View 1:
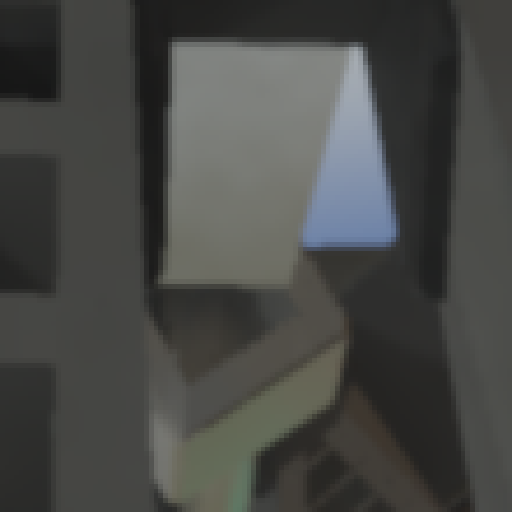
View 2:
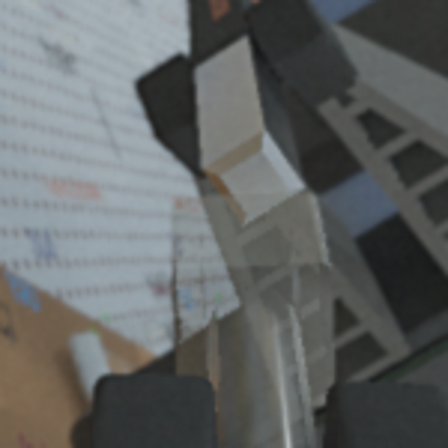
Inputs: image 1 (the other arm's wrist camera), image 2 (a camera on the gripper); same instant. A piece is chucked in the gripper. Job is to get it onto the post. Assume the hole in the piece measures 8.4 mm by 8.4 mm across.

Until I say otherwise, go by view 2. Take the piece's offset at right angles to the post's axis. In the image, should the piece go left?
No

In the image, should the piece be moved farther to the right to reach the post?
Yes

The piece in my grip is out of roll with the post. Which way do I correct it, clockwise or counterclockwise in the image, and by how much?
Counterclockwise, by 31°.

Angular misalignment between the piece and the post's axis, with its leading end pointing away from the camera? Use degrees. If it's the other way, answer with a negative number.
-2

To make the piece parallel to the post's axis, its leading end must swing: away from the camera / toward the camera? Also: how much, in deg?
2° away

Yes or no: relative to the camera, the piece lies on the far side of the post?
No

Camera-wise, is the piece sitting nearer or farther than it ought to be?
nearer

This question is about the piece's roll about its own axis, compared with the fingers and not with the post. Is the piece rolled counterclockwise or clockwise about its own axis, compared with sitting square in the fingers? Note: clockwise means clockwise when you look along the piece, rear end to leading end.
Counterclockwise

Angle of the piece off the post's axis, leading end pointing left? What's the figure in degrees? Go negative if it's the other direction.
-1

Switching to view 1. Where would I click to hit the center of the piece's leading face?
(208, 286)

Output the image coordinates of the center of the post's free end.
(211, 213)

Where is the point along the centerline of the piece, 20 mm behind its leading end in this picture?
(201, 381)

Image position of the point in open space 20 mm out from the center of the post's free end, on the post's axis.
(193, 318)

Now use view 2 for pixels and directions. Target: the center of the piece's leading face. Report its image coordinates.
(246, 258)

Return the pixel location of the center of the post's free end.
(254, 182)

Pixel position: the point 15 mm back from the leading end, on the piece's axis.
(254, 345)

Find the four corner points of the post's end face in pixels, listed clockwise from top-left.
(219, 176), (261, 150), (289, 189), (247, 215)

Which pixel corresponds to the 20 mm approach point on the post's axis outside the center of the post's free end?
(267, 267)

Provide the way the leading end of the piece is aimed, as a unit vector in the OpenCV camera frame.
[0.02, -0.25, 0.97]

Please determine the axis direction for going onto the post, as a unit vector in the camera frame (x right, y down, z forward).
[0.01, -0.21, 0.98]

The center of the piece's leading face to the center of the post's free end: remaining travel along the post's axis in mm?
21 mm

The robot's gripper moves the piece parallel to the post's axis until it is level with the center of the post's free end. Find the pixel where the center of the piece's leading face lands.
(235, 173)

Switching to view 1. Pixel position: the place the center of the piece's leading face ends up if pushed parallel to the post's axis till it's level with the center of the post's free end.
(229, 176)
